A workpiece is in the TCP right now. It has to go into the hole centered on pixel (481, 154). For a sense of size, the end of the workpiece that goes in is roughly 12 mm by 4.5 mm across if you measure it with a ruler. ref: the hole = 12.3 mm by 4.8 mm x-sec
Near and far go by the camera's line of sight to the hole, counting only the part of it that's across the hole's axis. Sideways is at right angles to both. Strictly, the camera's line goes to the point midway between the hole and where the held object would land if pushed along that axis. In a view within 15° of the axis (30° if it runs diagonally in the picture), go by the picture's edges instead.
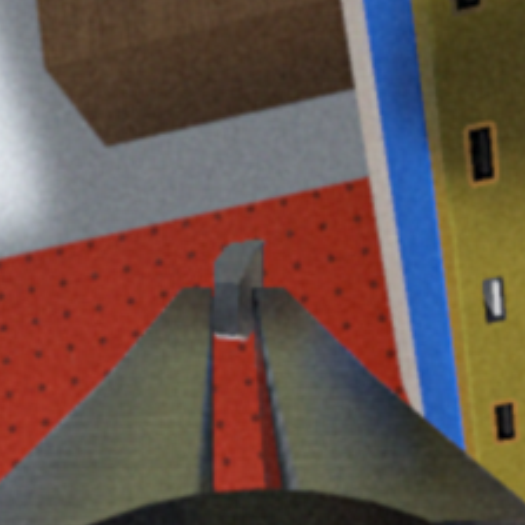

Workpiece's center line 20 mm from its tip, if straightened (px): (257, 307)
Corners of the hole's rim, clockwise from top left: (468, 130), (490, 125), (494, 178), (473, 182)
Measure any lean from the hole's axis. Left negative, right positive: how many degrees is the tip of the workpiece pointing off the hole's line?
6°
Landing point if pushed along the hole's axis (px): (253, 255)
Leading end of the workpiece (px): (254, 265)
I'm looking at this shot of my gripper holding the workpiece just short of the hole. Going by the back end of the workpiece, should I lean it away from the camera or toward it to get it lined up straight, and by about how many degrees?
Away from the camera, 14°
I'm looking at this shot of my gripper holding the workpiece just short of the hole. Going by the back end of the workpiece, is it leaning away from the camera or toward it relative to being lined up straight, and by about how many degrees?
Toward the camera, 14°
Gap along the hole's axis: 5 mm
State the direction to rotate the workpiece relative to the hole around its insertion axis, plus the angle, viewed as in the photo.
counterclockwise, 13°
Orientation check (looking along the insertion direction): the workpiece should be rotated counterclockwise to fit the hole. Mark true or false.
True
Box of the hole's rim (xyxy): [468, 125, 494, 182]
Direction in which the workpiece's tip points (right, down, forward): [0.20, -0.25, 0.95]
